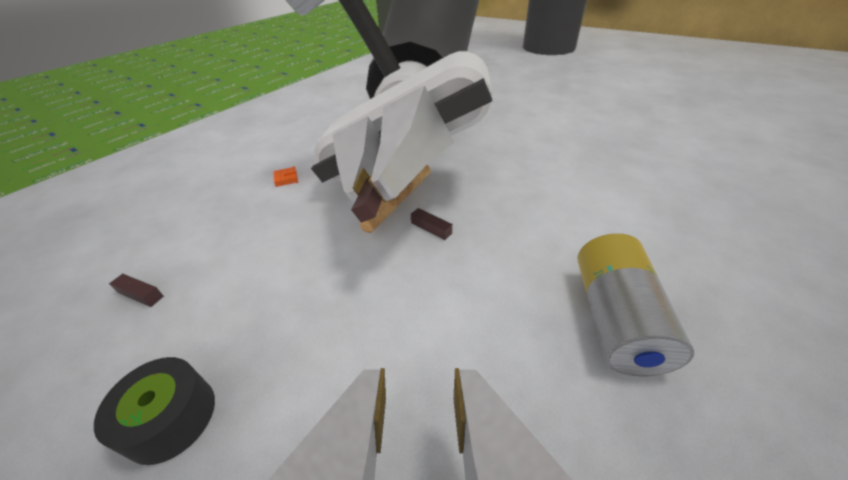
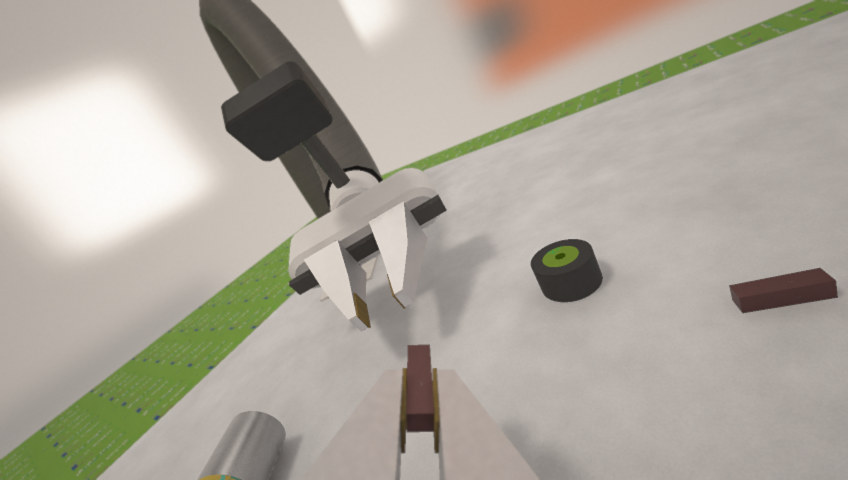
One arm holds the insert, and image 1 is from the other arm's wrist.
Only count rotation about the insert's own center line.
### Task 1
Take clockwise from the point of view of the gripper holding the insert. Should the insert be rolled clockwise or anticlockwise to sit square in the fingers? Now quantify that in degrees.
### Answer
0°
